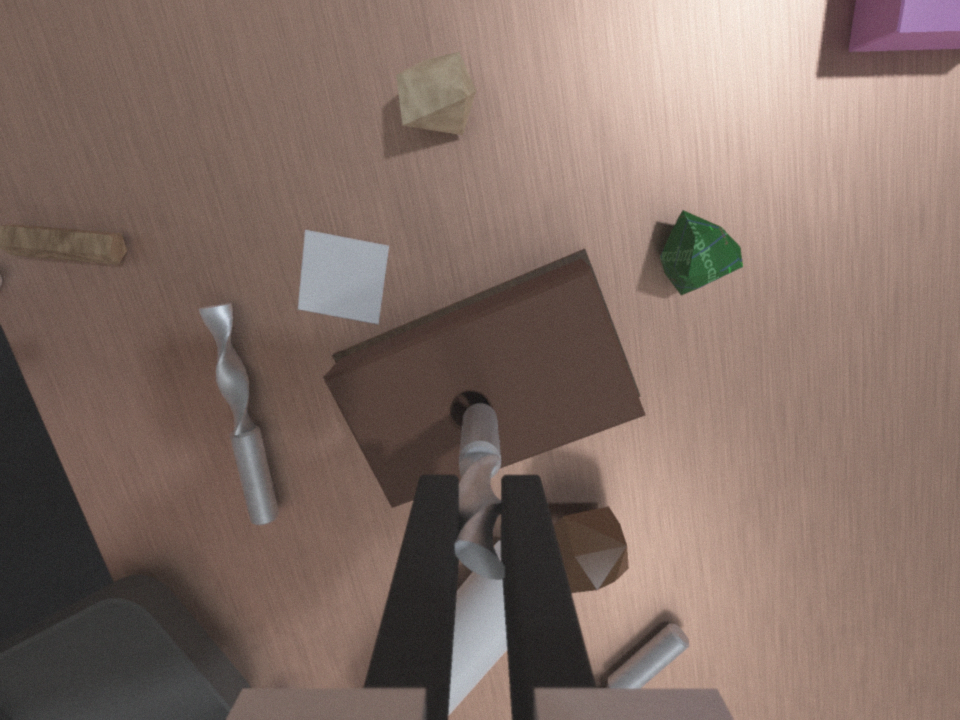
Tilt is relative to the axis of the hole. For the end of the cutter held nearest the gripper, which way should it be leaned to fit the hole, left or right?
left
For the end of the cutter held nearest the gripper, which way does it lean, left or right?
right
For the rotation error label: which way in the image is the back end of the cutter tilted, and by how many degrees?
Right, 2°
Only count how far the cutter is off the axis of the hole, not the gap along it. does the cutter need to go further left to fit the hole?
yes
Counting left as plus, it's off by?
-4 mm
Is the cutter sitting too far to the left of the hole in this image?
No
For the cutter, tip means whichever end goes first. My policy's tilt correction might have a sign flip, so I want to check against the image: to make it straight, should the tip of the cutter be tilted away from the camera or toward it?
The tip should be tilted toward the camera.
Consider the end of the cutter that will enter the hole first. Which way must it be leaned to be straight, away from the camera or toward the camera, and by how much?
Toward the camera, 7°
